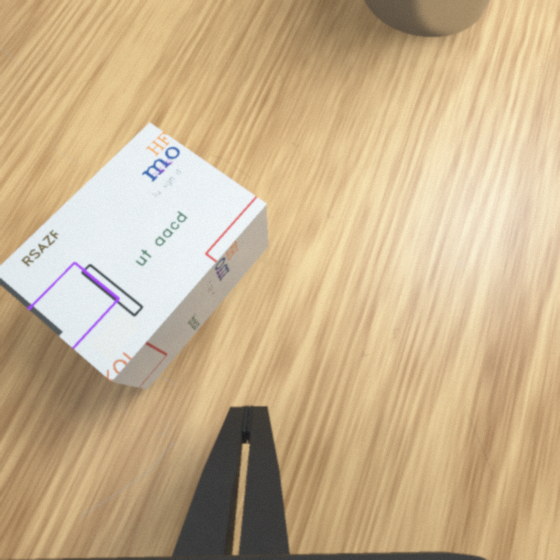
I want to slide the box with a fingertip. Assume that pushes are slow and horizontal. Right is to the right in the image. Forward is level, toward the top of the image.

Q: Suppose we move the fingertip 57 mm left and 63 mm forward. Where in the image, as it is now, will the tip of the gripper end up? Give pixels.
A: (114, 252)

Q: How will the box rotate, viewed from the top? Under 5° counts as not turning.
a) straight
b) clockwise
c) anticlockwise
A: b

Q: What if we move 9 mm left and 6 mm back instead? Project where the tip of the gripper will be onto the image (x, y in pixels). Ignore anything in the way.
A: (223, 427)

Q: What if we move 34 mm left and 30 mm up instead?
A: (129, 409)

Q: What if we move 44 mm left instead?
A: (129, 411)

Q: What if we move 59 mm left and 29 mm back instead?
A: (76, 497)
